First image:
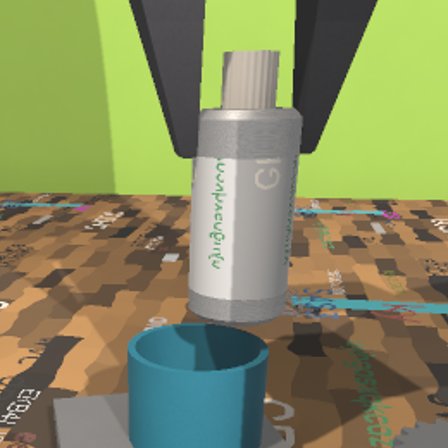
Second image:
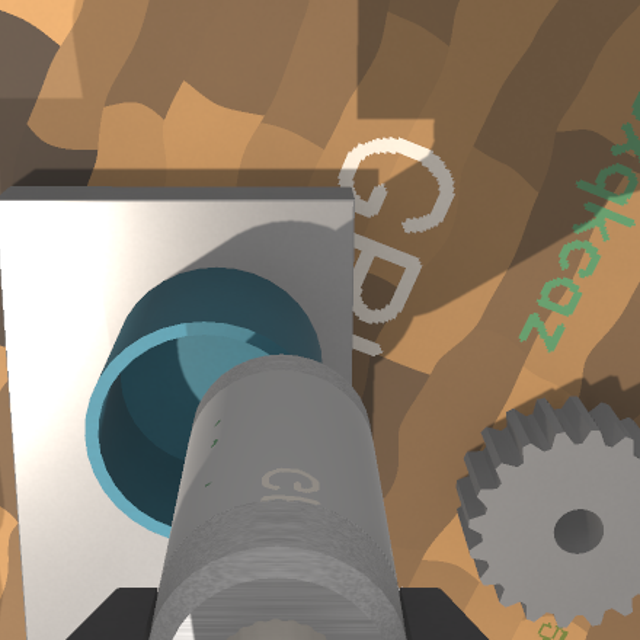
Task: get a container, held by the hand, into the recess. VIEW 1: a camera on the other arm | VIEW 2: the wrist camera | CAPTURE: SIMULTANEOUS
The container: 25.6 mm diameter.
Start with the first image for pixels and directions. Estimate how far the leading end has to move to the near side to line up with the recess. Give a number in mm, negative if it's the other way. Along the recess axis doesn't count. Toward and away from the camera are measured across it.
7.7

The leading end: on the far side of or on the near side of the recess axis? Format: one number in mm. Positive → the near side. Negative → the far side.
-7.7

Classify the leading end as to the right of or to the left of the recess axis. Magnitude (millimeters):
right, 9.7 mm

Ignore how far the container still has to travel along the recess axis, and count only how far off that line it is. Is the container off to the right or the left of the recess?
It's off to the right.

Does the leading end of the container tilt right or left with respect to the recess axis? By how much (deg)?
0.0°
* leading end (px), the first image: [235, 313]
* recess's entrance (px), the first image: [197, 346]
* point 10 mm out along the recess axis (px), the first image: [198, 310]
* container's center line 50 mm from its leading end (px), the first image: [247, 113]
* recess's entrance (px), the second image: [206, 436]
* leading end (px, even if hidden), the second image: [281, 431]
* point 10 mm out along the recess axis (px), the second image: [200, 468]
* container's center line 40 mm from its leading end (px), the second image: [278, 604]
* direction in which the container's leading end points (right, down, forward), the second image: [0.00, -0.24, 0.97]
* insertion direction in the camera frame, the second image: [0.00, -0.24, 0.97]
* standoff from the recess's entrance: 7.0 mm
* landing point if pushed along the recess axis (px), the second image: [281, 410]
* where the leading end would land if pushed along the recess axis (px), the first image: [234, 337]

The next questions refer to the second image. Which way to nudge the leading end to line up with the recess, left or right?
left

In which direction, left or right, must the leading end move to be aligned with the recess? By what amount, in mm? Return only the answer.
left, 11.1 mm
